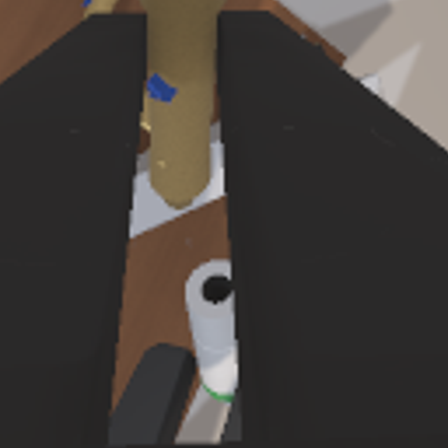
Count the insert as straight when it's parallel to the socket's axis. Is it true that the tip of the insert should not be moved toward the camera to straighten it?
No
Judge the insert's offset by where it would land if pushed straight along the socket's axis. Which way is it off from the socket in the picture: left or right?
Left
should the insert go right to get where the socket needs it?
yes
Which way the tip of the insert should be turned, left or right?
It should be turned to the right.
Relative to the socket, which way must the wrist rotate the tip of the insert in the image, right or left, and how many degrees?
Right, 5 degrees
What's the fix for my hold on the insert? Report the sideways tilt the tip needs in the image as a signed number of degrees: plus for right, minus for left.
5°
